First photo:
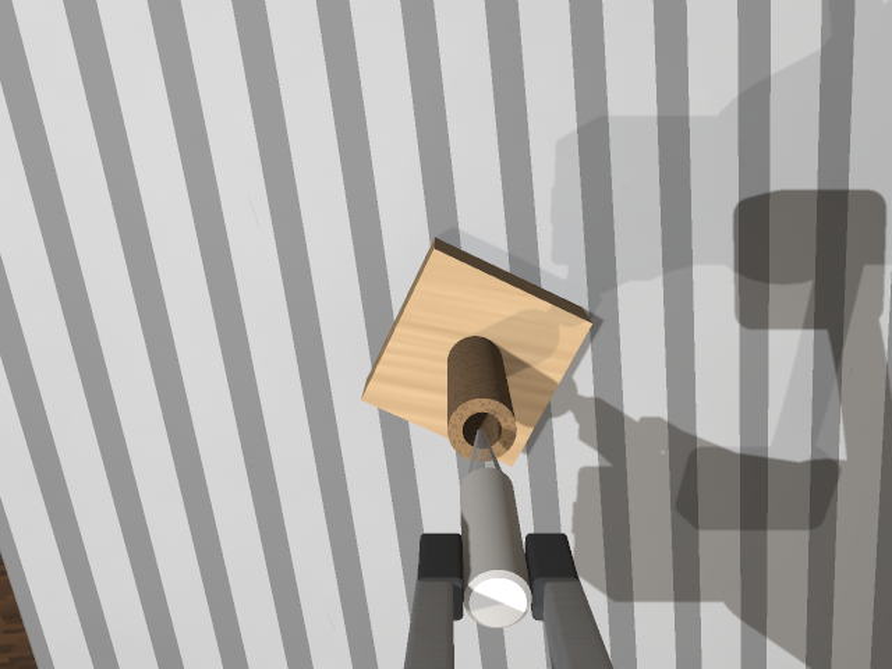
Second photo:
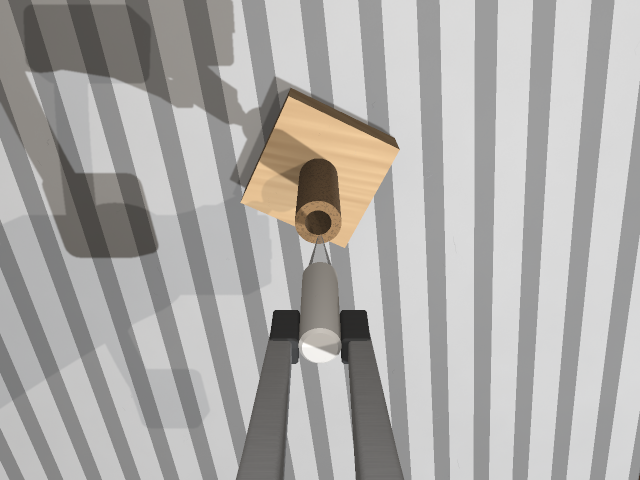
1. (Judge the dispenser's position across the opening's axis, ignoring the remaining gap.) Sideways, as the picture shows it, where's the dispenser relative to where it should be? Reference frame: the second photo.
Too far right
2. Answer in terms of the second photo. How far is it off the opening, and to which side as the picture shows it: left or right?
0.8 mm to the right
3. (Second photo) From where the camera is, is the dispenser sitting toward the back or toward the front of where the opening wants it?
back
